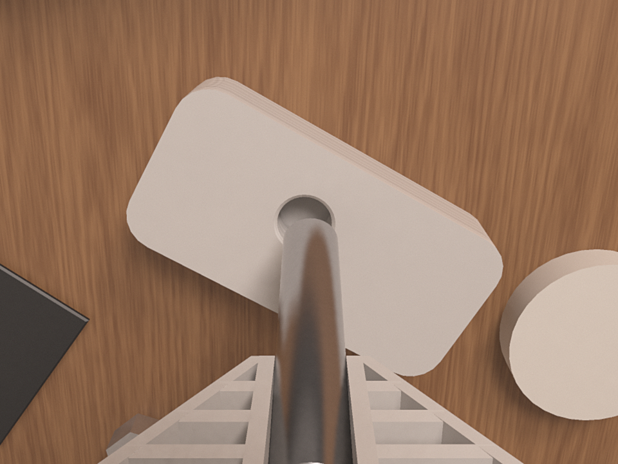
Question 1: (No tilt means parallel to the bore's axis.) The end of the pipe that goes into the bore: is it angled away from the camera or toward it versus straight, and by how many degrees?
Toward the camera, 10°
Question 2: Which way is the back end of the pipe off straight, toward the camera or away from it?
Away from the camera, by 10°.
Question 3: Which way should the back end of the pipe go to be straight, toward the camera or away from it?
Toward the camera, by 10°.
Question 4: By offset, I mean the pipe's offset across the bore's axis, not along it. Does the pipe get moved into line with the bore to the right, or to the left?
left
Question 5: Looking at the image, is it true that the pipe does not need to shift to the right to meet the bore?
Yes
